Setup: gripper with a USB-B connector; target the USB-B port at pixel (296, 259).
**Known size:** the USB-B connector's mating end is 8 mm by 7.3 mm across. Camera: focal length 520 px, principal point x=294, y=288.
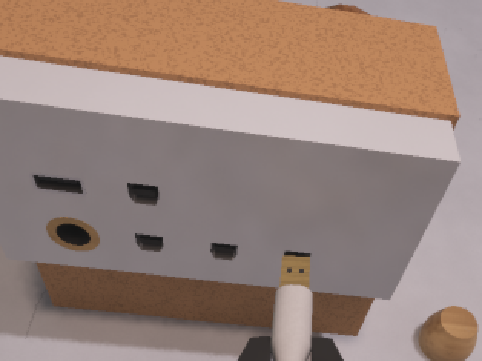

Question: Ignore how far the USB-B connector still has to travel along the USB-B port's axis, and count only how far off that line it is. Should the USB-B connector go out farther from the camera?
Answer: Yes
